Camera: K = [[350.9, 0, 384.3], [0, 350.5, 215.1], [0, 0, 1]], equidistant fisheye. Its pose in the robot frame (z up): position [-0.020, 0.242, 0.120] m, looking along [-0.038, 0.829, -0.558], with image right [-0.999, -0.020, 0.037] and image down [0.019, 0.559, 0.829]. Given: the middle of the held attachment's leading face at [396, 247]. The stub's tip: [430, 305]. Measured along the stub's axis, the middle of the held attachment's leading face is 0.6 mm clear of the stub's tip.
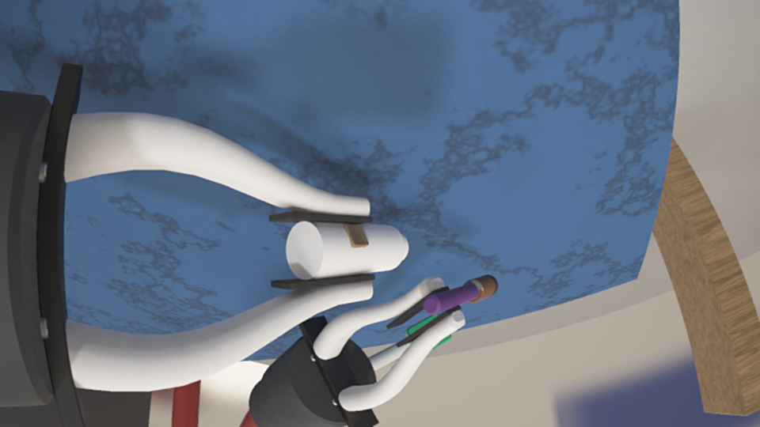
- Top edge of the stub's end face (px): [429, 298]
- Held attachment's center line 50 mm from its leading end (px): [315, 250]
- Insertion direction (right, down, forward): [0.60, 0.05, 0.80]
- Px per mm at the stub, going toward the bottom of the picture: 2.2
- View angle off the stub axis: 31°
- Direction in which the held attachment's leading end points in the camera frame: [0.60, 0.05, 0.80]
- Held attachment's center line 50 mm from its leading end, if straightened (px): [315, 249]
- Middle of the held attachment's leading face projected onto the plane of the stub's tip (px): [397, 247]
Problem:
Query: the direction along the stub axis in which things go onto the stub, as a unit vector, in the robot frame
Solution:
[-0.63, 0.68, -0.38]
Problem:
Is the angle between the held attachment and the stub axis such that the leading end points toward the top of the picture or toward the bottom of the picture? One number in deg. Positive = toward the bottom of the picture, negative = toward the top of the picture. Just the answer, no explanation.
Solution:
0
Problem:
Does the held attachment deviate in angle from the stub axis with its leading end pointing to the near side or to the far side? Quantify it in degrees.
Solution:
0°
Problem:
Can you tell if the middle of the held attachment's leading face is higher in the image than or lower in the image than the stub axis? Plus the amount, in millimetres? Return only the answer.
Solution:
Higher, 29.0 mm
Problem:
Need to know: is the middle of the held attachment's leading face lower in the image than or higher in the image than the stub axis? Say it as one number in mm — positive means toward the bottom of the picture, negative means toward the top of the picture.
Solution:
-29.0
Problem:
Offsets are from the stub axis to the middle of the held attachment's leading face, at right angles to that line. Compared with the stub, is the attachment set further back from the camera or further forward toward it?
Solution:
Further back
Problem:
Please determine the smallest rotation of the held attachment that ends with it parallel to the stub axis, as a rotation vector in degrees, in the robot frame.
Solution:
[0, 0, 0]
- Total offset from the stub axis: 31.6 mm
